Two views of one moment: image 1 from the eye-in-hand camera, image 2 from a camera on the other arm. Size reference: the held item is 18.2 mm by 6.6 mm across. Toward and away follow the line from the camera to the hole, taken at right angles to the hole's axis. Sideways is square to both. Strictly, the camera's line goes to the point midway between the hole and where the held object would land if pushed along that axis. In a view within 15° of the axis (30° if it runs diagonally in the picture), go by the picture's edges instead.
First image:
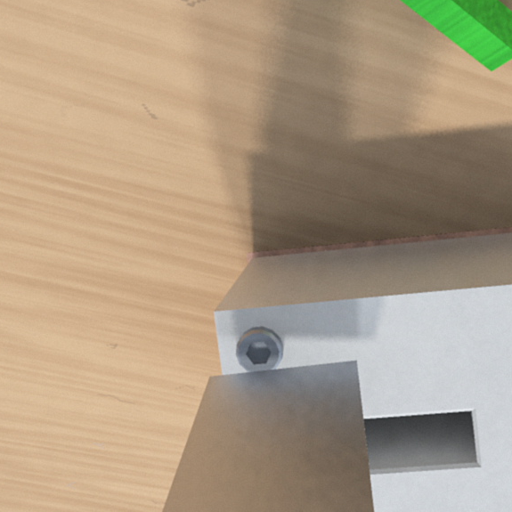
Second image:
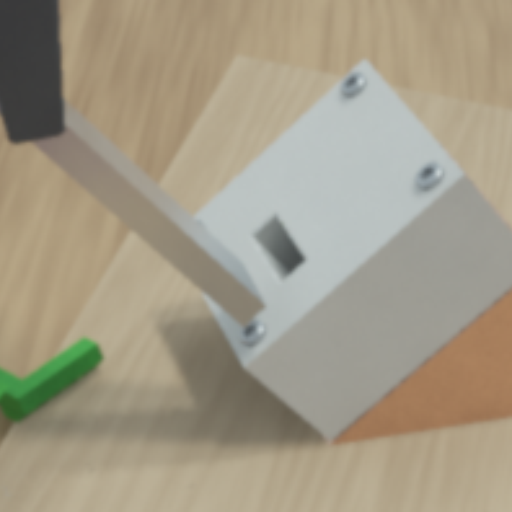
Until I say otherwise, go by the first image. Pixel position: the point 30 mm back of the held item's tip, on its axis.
(276, 487)

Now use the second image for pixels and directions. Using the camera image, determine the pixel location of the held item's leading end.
(243, 295)

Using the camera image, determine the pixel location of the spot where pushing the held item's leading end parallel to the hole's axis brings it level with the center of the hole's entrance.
(262, 312)

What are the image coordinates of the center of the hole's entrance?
(277, 247)

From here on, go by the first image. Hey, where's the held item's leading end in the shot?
(286, 393)

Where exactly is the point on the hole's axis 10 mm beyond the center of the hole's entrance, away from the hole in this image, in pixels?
(400, 474)

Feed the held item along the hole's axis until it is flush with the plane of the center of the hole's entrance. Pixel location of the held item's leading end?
(292, 375)

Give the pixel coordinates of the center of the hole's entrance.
(402, 443)

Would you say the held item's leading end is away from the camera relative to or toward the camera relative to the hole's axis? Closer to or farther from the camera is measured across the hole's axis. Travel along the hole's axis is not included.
toward

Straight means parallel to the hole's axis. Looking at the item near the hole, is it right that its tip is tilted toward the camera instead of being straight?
No

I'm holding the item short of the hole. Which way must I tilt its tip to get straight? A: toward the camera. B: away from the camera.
A

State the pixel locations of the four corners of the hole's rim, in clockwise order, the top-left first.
(327, 422), (472, 411), (477, 463), (333, 473)

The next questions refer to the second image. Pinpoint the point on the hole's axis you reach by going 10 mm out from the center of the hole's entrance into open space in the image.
(250, 220)

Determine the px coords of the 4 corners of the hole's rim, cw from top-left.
(250, 235), (274, 213), (305, 259), (280, 281)
